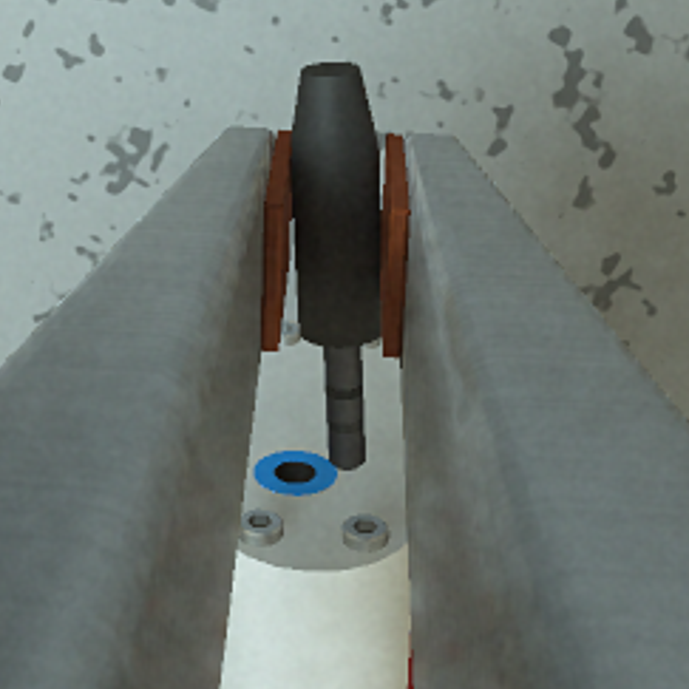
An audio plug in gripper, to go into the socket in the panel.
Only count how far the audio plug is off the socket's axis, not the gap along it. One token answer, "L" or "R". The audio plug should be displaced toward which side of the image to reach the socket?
L
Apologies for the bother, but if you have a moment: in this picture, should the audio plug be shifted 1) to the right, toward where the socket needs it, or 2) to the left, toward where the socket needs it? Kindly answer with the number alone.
2
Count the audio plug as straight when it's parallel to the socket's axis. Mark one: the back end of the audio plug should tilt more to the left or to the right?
right
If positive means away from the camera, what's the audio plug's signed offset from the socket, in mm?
-5 mm
